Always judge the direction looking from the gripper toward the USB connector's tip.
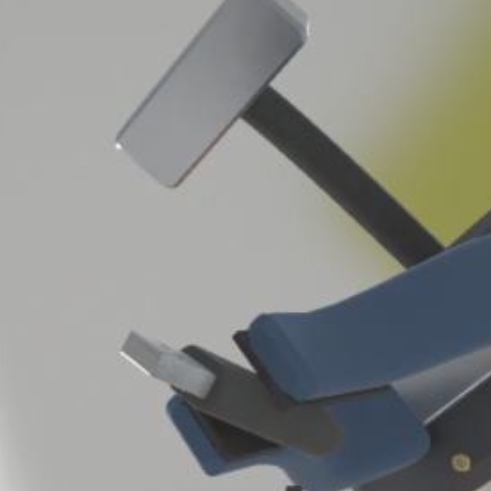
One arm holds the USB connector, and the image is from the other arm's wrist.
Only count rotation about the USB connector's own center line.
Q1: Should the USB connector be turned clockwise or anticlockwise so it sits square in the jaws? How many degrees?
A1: 29 degrees anticlockwise
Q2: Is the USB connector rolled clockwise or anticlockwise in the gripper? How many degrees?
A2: 29 degrees clockwise
